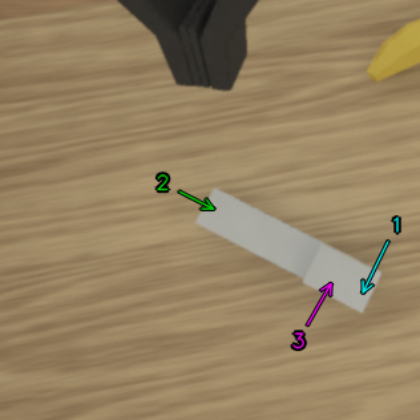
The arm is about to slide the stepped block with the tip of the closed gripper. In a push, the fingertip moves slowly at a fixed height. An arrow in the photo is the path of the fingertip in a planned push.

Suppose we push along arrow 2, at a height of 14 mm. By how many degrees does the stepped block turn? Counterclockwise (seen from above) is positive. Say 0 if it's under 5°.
0
